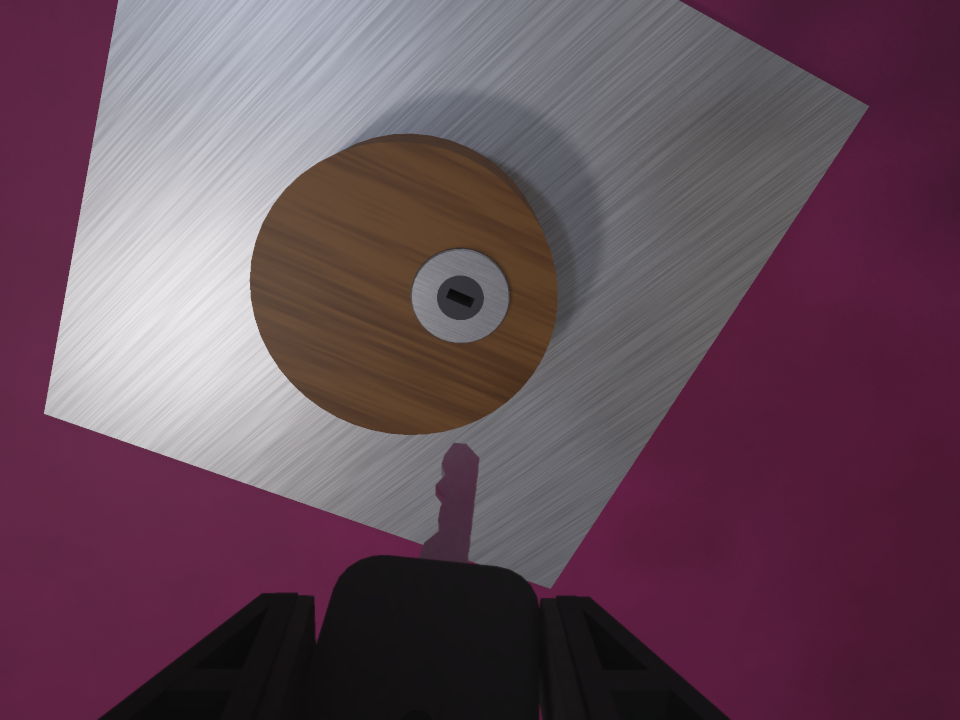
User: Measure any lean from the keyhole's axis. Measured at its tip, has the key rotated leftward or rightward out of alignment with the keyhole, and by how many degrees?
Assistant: Rightward, 4°

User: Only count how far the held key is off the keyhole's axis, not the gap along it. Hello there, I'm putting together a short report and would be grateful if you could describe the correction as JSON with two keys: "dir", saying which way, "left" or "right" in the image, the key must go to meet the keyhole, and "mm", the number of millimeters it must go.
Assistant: {"dir": "left", "mm": 1.9}

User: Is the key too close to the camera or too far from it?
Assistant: Too far

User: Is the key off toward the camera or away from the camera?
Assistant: away from the camera

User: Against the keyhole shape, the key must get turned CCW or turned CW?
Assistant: CW

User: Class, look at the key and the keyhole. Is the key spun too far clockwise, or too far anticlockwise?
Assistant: anticlockwise

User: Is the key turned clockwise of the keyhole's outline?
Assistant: No.

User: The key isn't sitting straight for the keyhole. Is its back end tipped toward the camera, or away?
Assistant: Away
